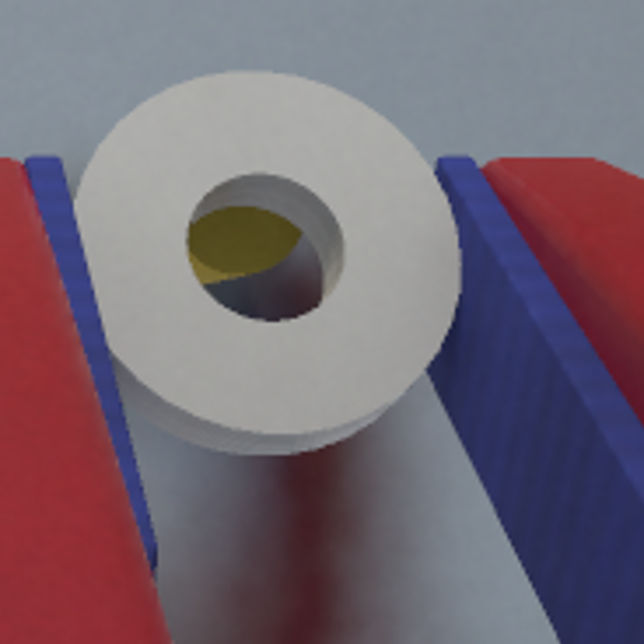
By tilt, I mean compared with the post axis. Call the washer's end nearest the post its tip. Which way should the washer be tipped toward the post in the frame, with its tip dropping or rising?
rising

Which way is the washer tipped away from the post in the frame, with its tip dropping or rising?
dropping

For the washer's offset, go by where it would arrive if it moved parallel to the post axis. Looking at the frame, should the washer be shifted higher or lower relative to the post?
Higher
